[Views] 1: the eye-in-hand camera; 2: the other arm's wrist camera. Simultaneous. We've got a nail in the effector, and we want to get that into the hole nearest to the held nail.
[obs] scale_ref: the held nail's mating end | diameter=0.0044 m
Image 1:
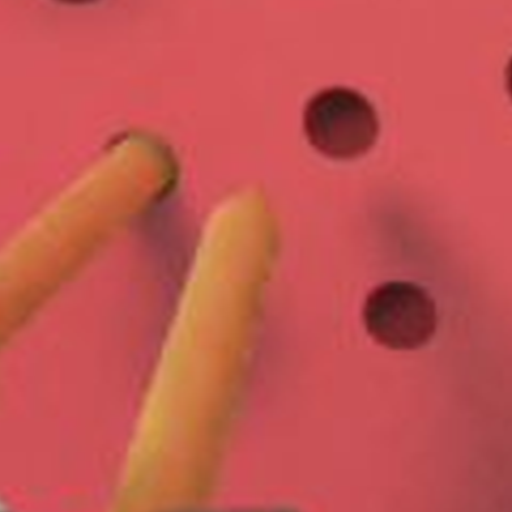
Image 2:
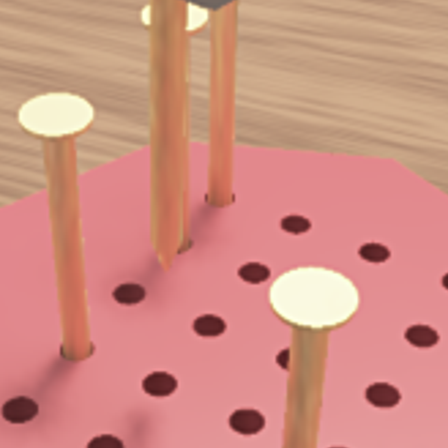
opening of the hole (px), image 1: (340,123)
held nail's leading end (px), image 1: (258,188)
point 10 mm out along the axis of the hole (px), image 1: (306,163)
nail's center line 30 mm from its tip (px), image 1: (187,415)
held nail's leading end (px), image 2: (166,270)
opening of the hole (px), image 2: (159,384)
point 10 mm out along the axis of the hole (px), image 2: (158,336)
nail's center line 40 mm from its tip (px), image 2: (168,45)
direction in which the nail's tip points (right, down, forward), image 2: [-0.03, 0.58, 0.82]
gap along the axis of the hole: 22 mm
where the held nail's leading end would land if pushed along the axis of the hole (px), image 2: (167,377)
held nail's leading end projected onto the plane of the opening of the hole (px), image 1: (337,97)
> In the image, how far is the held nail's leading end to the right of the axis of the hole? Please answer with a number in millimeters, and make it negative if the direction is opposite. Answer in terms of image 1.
0
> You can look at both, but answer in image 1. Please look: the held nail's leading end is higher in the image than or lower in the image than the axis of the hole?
higher
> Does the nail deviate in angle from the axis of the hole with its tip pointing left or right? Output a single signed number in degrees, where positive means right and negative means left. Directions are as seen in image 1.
-7.3
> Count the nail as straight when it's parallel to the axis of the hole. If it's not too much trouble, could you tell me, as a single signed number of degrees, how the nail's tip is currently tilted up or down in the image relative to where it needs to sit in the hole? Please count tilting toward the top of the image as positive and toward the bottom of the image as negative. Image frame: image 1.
+6.1°
